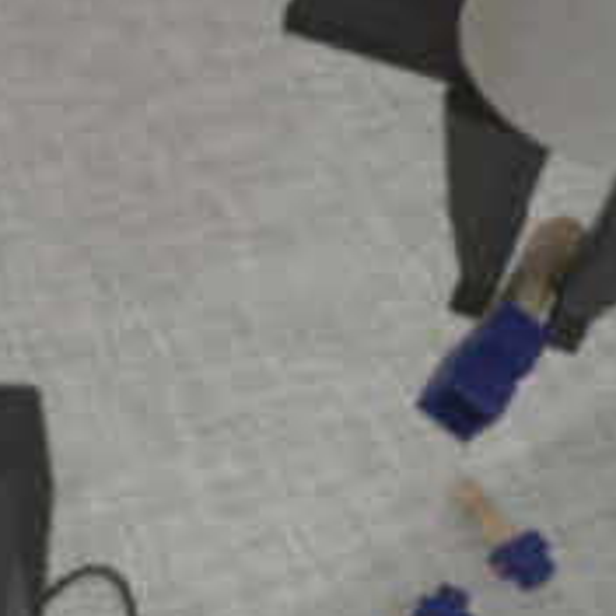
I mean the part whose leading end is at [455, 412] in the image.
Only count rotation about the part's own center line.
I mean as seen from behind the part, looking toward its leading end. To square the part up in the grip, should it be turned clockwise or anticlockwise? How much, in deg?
Clockwise, 20°

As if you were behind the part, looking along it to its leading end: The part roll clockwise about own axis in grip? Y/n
No
